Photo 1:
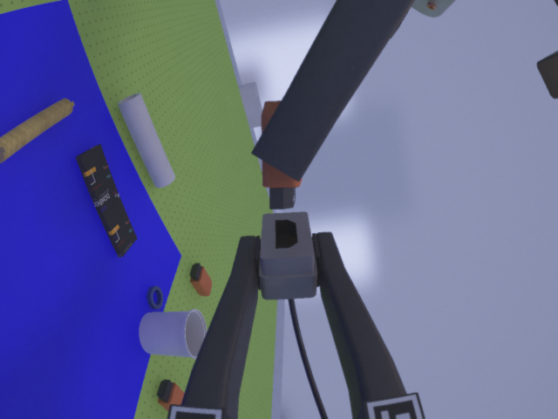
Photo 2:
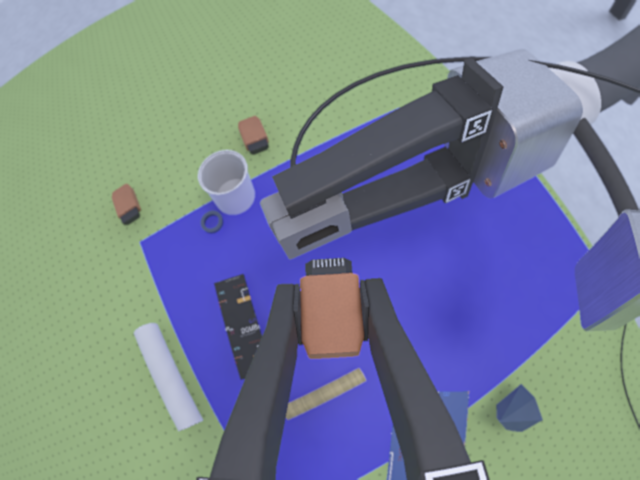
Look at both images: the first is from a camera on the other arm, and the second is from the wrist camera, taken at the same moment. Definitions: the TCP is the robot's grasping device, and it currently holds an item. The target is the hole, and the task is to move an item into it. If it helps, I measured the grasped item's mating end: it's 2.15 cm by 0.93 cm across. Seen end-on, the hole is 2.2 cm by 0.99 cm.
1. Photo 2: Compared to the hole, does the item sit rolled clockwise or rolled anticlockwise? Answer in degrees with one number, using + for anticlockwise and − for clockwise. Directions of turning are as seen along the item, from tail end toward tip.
-6
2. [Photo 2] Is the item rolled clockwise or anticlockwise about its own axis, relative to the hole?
clockwise
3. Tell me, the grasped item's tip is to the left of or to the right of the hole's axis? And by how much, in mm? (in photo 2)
left, 0.7 mm
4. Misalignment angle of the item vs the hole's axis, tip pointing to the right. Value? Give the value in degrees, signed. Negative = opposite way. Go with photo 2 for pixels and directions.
20
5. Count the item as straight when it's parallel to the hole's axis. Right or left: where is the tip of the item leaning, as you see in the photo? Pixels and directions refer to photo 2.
right
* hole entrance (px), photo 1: (286, 233)
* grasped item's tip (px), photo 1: (283, 204)
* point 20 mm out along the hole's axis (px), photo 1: (284, 194)
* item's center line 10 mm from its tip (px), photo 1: (283, 181)
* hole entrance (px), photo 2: (317, 236)
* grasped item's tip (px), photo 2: (328, 262)
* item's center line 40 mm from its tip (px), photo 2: (333, 348)
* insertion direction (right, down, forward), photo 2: [-0.38, -0.80, 0.47]
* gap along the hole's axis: 14.8 mm
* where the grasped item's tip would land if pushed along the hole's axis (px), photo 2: (316, 237)
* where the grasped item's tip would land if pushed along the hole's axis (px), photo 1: (285, 232)
